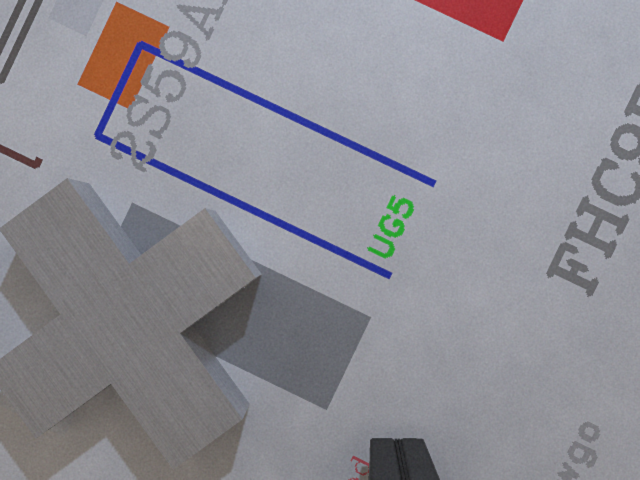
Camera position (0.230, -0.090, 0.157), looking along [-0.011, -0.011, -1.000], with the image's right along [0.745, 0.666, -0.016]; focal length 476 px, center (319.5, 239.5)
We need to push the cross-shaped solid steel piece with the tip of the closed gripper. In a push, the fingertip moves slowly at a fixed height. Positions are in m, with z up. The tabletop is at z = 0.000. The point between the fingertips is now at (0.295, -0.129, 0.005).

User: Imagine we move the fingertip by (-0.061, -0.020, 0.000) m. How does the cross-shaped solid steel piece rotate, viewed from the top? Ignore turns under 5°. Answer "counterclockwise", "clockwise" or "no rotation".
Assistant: clockwise
